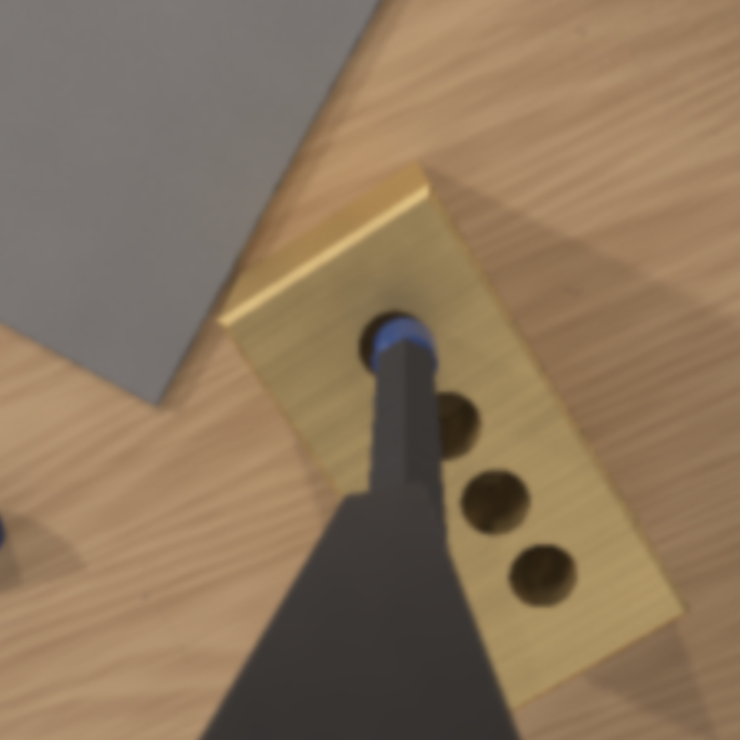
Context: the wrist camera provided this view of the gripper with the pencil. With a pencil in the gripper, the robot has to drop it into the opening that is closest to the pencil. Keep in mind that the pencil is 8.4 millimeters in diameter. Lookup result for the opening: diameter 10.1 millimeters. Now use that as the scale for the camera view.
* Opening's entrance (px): [394, 347]
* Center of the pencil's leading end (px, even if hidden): [405, 346]
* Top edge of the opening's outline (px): [394, 310]
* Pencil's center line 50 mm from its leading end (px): [406, 478]
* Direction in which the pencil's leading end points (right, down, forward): [0.02, -0.35, 0.94]
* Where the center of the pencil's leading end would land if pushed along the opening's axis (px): [405, 345]
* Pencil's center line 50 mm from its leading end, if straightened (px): [424, 454]
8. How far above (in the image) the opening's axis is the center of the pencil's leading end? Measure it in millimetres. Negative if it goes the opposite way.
0.2
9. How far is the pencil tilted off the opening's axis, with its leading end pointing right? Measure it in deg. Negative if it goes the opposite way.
2
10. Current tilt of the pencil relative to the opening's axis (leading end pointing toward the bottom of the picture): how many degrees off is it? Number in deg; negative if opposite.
-3
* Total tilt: 4°
